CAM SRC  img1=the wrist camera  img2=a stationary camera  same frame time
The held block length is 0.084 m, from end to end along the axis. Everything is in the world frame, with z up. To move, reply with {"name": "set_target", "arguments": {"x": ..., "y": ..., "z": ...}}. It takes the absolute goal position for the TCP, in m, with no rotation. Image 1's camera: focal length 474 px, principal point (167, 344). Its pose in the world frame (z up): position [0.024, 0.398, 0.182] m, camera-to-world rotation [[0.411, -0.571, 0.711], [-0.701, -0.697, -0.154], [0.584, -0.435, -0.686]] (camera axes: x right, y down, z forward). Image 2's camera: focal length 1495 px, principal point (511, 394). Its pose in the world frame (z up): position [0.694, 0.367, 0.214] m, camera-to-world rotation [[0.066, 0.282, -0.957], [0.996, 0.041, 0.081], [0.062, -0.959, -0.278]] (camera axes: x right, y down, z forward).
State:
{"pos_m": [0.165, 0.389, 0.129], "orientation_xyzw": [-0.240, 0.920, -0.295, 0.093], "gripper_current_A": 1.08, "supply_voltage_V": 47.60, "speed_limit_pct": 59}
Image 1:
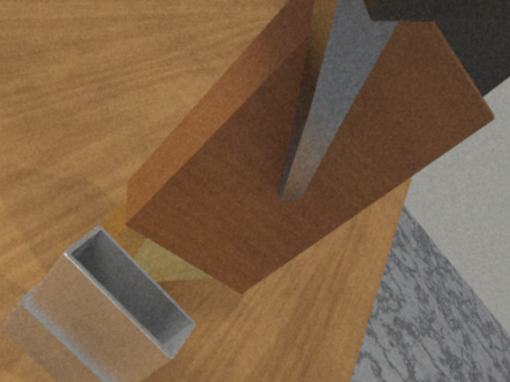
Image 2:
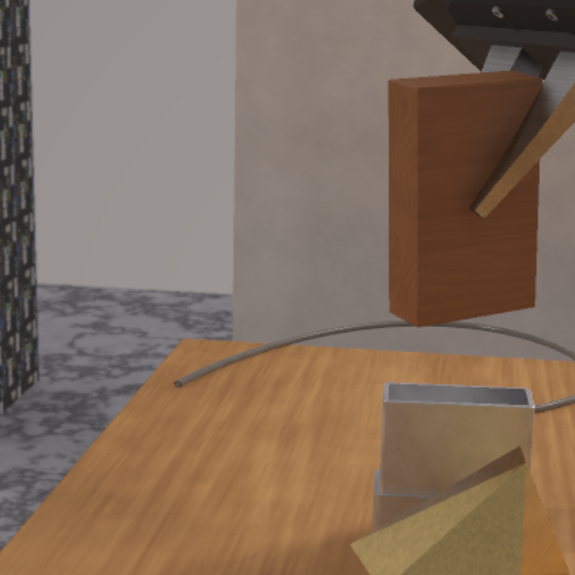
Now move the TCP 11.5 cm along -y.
{"name": "set_target", "arguments": {"x": 0.165, "y": 0.274, "z": 0.129}}

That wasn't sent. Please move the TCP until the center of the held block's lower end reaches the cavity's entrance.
{"name": "set_target", "arguments": {"x": 0.165, "y": 0.389, "z": 0.097}}

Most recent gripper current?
1.08 A
